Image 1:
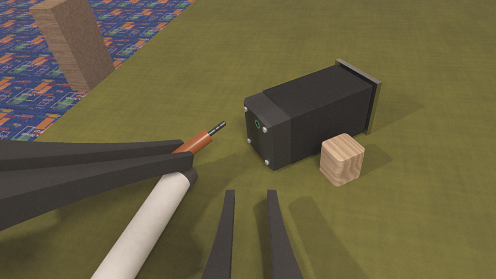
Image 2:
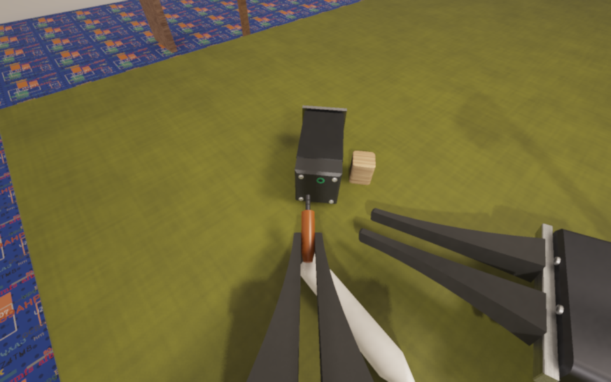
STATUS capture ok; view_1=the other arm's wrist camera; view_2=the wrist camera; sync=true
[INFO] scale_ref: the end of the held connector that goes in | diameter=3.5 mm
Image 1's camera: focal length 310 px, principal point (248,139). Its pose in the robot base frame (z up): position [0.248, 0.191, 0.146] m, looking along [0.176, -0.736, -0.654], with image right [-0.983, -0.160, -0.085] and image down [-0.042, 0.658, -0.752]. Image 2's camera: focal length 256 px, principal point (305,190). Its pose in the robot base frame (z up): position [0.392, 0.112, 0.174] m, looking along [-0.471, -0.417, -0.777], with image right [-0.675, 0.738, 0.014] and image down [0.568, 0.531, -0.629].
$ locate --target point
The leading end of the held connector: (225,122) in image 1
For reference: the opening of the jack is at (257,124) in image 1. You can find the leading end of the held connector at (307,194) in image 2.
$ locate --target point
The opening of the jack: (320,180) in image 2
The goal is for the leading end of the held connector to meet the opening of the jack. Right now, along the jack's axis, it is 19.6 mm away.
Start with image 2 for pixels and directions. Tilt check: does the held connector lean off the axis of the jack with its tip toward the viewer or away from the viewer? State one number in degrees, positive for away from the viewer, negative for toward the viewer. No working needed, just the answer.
-15.1

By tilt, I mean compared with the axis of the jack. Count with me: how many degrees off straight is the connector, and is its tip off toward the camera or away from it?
15.1 degrees, toward the camera.

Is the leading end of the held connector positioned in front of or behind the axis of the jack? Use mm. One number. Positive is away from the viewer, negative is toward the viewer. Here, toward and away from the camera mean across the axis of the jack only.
-4.0

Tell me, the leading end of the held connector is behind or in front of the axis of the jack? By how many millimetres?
in front, 4.0 mm

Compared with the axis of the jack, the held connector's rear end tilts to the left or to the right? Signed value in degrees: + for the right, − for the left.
6.4

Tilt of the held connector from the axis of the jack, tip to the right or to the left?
left
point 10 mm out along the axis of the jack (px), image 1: (244,129)
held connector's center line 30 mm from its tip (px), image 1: (188,149)
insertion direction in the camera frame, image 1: [0.89, -0.36, 0.30]
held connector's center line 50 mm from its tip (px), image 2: (308,261)
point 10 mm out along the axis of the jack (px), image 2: (319,189)
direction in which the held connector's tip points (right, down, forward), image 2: [0.00, -0.91, 0.40]
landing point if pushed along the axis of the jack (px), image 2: (310,176)
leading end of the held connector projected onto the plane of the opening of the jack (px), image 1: (251,112)
